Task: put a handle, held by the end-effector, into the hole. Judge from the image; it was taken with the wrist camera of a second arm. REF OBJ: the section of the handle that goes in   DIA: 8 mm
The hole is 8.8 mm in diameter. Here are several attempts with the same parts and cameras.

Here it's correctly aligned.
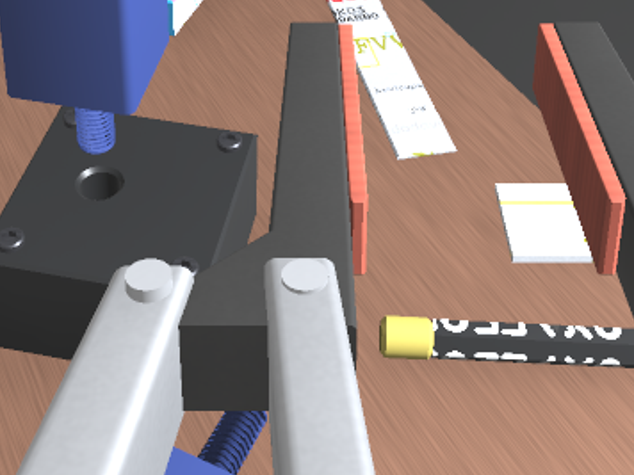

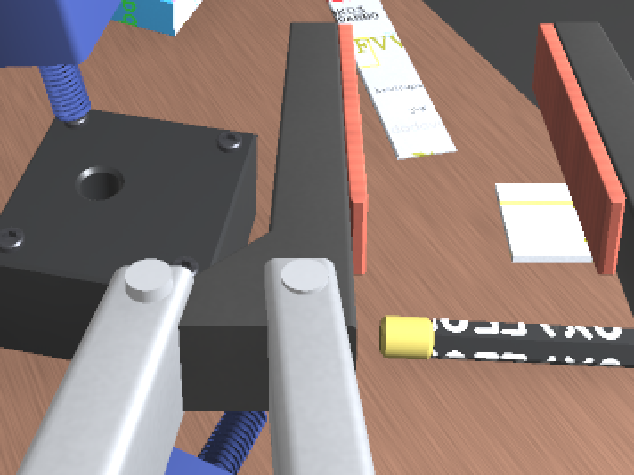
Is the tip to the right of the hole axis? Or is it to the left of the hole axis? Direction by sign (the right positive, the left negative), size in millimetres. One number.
-4.4
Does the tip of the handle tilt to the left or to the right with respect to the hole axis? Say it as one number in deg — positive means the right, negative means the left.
10.8
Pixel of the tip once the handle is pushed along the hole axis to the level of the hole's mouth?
[79, 181]

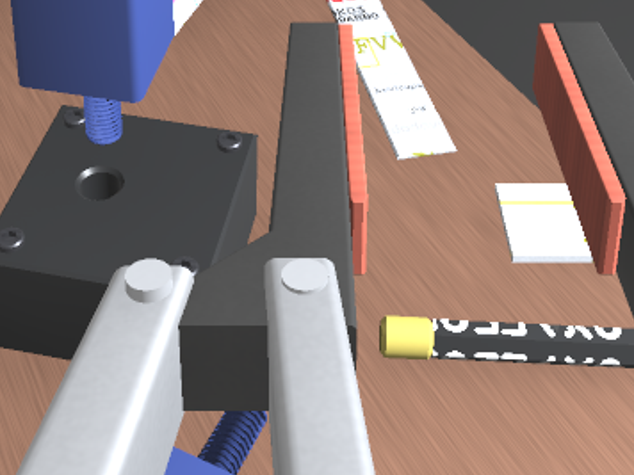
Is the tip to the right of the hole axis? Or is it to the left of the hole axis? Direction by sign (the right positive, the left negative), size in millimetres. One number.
1.8
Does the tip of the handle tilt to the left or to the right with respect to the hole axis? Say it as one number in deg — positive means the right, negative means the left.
-0.2
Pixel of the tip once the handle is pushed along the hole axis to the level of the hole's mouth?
[106, 161]

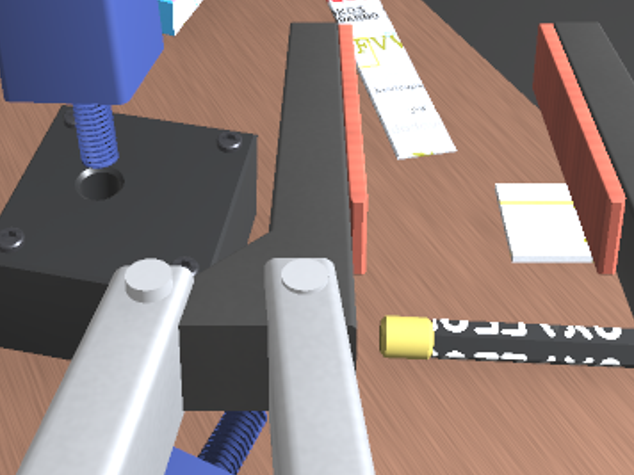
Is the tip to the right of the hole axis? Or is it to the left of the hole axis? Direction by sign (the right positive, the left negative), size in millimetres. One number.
0.5
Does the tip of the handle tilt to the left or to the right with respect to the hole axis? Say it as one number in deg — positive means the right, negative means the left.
3.9
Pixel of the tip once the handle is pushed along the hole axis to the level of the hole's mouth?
[102, 190]

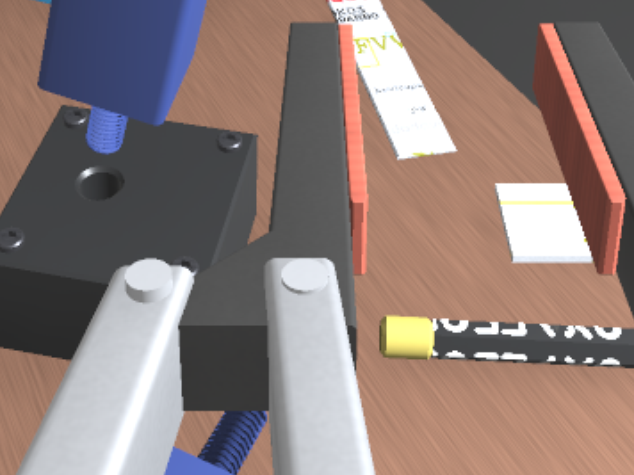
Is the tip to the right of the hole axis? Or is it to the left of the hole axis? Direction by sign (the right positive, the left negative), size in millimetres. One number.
1.5
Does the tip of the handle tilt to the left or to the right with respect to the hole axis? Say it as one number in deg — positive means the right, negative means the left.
-11.4
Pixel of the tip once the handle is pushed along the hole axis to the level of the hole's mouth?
[106, 176]

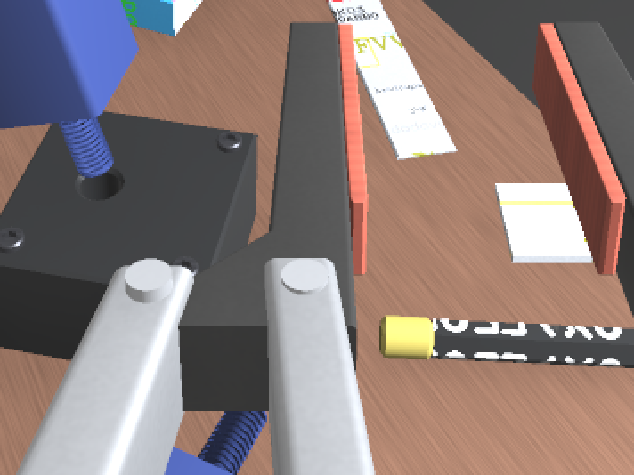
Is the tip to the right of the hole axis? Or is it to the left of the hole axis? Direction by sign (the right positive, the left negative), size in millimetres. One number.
-0.4
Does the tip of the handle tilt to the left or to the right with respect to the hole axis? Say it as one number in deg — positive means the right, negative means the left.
15.0
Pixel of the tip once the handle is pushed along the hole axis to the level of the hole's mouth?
[98, 187]
